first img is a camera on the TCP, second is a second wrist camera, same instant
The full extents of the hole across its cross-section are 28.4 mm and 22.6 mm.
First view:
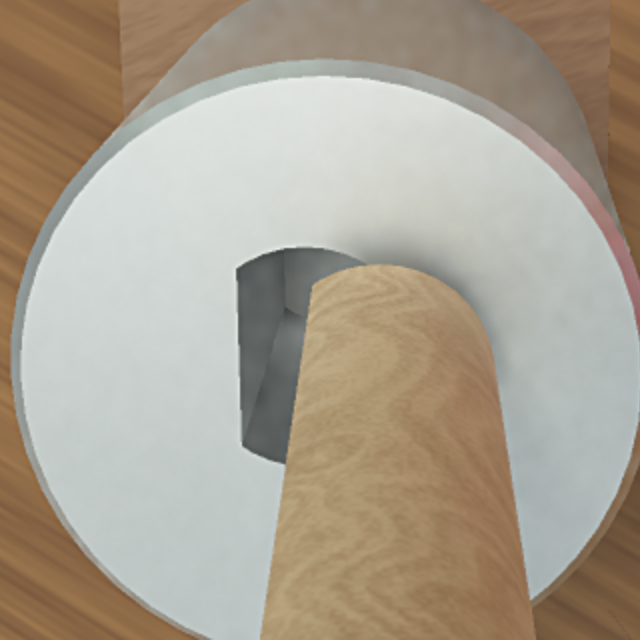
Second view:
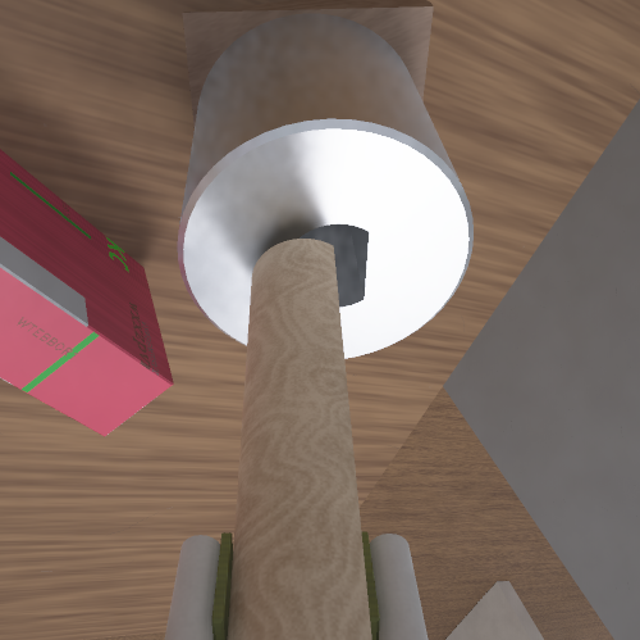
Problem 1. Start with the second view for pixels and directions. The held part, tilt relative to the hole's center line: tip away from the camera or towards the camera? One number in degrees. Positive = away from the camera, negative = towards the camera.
1

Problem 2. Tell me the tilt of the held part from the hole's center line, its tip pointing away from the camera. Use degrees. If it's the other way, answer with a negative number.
1

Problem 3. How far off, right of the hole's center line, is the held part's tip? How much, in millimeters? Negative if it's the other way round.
-9.1

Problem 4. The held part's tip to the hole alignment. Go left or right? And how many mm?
right, 9.1 mm

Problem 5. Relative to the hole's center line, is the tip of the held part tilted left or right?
right

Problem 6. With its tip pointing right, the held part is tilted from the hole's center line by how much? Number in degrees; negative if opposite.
2
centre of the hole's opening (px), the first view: [306, 358]
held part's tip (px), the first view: [380, 373]
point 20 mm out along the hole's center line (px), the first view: [290, 424]
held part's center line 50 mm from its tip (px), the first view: [374, 591]
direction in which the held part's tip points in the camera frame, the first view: [0.01, -0.21, 0.98]
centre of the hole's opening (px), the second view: [335, 267]
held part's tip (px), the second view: [303, 281]
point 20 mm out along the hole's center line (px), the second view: [343, 316]
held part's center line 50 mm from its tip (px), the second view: [307, 428]
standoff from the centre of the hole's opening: 5.2 mm
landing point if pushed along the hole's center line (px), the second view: [302, 269]
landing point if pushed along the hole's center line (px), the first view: [382, 358]

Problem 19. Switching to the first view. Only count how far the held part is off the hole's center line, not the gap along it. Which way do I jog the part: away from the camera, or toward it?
away

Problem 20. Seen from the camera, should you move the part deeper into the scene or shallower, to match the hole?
Deeper
